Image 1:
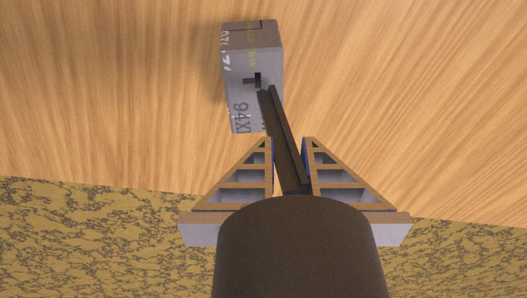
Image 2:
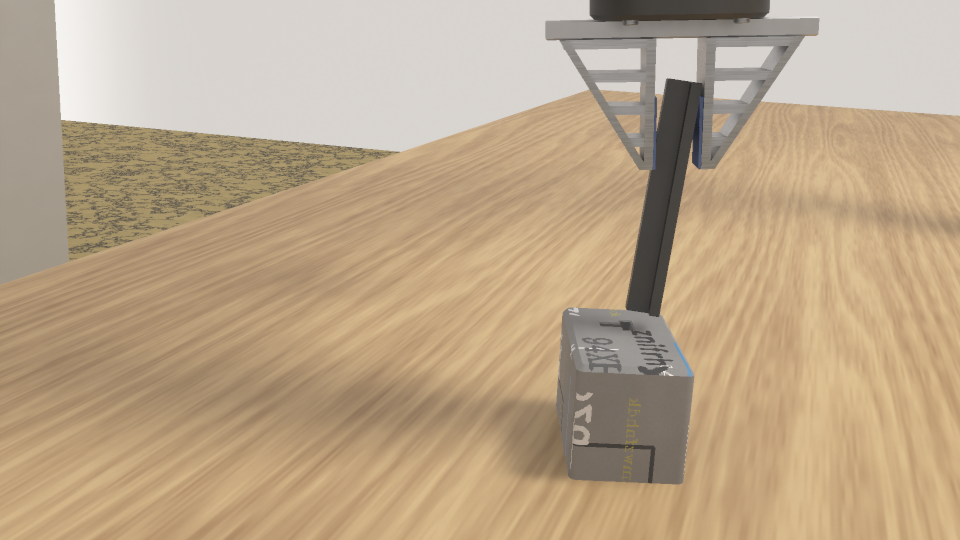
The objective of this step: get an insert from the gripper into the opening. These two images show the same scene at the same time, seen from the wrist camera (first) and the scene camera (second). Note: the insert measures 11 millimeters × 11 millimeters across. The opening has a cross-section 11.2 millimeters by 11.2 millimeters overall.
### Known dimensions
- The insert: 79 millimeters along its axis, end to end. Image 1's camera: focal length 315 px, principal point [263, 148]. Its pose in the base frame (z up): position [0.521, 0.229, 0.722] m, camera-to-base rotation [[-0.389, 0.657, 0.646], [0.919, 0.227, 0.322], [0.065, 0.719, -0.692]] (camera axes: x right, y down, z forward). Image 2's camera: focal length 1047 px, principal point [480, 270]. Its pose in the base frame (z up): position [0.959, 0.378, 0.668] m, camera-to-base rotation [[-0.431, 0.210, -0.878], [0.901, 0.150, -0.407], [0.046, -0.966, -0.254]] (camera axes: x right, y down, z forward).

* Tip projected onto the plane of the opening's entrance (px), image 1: [264, 86]
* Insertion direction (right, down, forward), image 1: [-0.06, -0.72, 0.69]
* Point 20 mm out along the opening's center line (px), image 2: [621, 269]
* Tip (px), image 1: [265, 92]
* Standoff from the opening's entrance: 6.7 mm
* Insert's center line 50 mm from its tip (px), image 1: [282, 147]

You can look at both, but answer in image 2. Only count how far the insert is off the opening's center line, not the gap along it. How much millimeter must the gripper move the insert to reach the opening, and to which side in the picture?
8.1 mm to the left
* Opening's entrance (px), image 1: [252, 81]
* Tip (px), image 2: [641, 311]
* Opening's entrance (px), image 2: [616, 324]
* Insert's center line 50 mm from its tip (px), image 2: [667, 167]
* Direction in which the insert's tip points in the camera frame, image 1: [-0.16, -0.67, 0.73]

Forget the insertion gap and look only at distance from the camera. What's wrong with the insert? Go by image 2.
Too close to the camera.
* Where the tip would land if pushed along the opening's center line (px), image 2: [639, 329]

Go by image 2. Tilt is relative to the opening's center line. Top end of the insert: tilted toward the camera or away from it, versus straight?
Away

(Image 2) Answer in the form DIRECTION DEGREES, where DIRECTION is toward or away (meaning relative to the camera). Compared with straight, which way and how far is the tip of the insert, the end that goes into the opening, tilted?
toward 4

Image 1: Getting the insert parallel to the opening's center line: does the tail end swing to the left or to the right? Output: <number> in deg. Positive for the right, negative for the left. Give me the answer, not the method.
-6

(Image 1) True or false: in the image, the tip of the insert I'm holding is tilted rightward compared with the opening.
False
